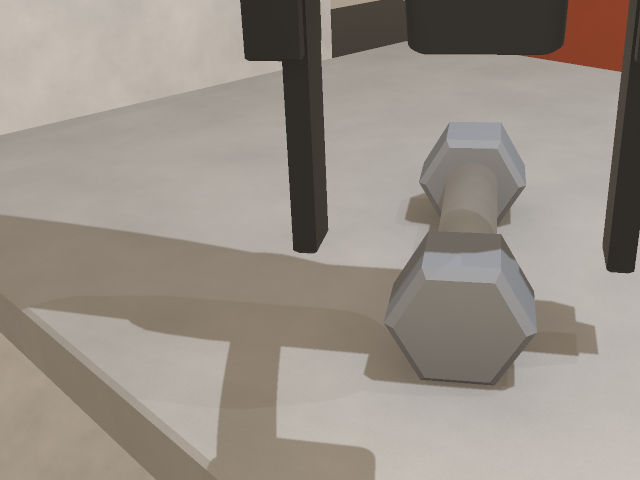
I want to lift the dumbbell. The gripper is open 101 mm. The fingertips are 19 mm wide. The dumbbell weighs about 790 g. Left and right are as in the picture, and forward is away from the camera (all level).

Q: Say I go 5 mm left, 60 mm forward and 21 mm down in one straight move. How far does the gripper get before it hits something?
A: All the way
